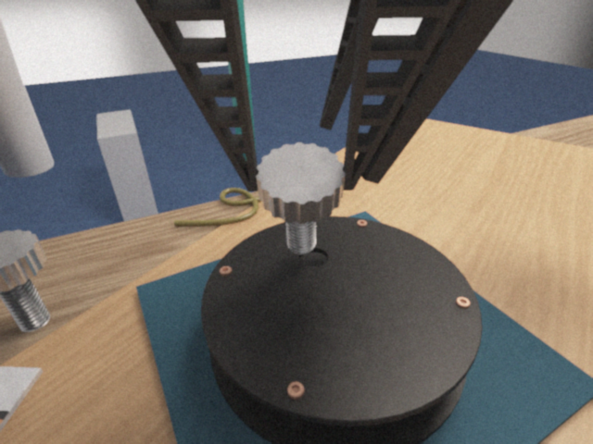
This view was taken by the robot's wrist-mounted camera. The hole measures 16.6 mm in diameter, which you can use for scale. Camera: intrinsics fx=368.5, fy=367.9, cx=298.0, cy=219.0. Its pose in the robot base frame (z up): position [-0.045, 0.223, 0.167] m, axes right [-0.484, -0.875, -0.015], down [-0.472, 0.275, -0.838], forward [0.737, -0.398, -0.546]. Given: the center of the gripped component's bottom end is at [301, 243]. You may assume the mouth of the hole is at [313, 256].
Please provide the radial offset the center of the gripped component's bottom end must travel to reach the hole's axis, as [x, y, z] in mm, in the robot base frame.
[-2.0, -6.7, 0.0]

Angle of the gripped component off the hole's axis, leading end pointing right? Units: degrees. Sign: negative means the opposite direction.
0

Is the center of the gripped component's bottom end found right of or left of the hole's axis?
left

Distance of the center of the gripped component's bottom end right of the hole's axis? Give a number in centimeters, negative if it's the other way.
-0.7

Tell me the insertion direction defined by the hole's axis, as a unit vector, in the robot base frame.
[0.00, 0.00, -1.00]

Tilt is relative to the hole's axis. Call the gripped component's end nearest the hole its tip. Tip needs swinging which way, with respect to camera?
Toward the camera.

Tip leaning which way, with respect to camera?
Away from the camera.

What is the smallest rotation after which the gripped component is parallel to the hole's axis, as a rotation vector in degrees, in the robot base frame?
[8, 15, 0]

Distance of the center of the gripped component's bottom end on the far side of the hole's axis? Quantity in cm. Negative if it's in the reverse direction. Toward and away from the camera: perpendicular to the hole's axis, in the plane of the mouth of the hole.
-0.2

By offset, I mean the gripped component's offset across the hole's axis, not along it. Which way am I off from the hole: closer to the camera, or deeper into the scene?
Closer to the camera.
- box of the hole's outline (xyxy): [299, 247, 328, 266]
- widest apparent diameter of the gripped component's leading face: 27 px
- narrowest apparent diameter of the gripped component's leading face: 21 px
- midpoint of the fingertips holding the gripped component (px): [300, 185]
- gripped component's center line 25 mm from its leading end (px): [301, 213]
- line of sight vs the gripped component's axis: 36°
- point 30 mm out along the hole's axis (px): [314, 211]
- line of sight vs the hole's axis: 51°
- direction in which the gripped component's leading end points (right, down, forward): [0.01, 0.64, 0.77]
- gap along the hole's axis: 1.1 cm
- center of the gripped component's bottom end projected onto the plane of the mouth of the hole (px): [301, 258]
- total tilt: 17°
